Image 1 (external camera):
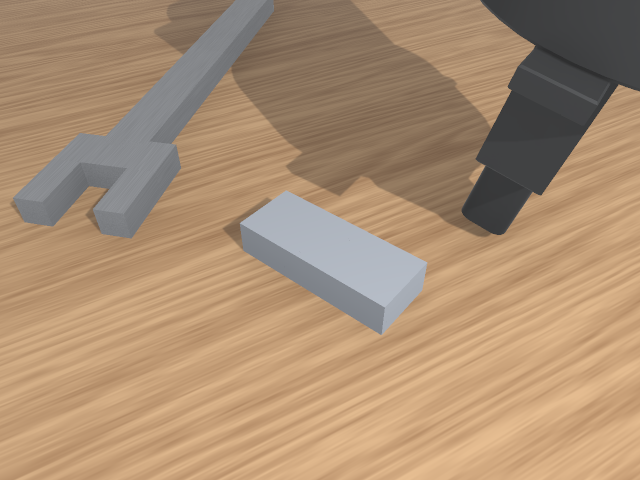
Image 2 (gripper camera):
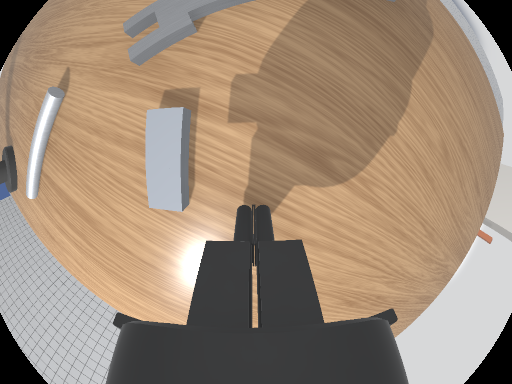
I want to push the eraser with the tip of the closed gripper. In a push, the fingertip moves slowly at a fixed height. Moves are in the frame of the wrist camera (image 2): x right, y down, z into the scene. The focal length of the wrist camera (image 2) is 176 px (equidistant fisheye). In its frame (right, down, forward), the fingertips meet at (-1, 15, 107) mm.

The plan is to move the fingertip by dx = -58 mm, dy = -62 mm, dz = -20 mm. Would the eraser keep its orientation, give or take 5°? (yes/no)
no

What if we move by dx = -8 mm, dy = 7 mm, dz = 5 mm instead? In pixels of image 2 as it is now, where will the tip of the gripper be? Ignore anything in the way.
(240, 226)

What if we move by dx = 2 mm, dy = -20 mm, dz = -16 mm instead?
(257, 181)
